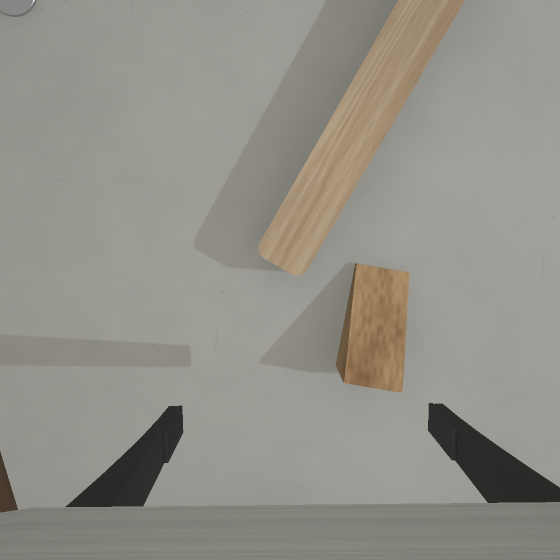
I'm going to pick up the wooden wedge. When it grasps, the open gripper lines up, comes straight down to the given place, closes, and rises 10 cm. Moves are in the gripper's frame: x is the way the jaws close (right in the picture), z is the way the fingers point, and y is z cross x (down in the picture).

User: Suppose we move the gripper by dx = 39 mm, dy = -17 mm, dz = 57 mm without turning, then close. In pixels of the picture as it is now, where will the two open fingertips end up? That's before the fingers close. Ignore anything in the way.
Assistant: (281, 337) and (459, 336)

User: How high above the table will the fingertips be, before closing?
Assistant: 10 mm

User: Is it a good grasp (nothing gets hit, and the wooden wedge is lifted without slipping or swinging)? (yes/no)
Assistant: yes

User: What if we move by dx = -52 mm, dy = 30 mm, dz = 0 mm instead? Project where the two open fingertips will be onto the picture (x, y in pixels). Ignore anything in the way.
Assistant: (50, 493) and (291, 490)

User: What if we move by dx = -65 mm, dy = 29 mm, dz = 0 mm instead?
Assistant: (18, 492) and (259, 490)

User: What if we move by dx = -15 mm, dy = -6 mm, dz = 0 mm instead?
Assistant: (143, 405) and (389, 403)

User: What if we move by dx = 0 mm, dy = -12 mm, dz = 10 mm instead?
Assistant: (188, 380) and (419, 378)
